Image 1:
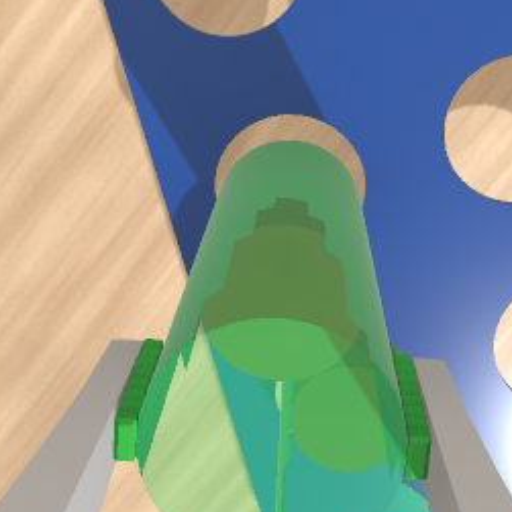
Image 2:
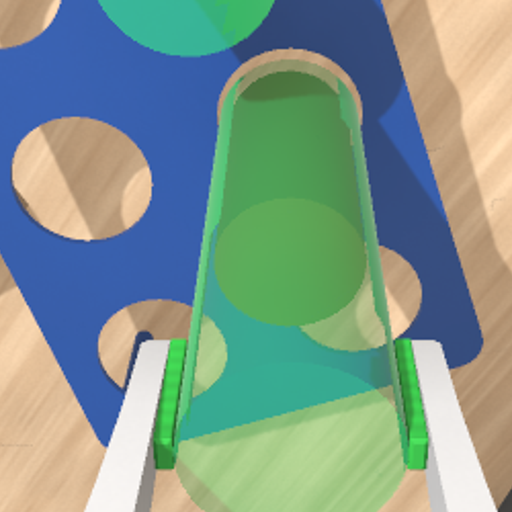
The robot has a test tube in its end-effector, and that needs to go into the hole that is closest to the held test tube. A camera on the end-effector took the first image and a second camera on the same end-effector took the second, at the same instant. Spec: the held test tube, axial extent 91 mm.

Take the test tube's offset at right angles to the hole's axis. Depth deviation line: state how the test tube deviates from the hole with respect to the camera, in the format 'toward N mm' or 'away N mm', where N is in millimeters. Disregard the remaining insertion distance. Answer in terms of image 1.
away 2.0 mm

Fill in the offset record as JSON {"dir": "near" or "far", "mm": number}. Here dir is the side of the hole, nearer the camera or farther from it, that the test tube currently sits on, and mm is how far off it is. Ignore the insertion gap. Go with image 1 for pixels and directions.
{"dir": "far", "mm": 2.0}

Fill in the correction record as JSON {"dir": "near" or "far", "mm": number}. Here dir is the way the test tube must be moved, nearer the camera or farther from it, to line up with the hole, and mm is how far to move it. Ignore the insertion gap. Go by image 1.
{"dir": "near", "mm": 2.0}

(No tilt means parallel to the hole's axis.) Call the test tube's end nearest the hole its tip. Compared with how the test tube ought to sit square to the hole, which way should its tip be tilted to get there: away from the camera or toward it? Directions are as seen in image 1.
Toward it

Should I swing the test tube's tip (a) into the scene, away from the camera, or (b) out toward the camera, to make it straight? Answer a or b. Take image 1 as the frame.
b
